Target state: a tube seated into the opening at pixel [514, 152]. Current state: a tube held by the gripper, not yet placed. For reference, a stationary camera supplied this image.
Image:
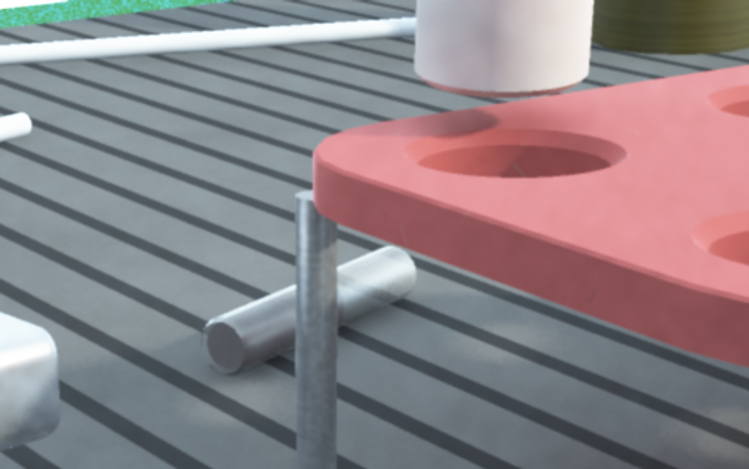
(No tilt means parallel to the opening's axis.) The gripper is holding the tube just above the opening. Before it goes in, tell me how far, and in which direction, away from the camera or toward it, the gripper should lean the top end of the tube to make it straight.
3.9 degrees, away from the camera
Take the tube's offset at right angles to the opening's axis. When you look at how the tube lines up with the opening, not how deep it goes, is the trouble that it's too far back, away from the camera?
Yes
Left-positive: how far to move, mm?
-1.9 mm
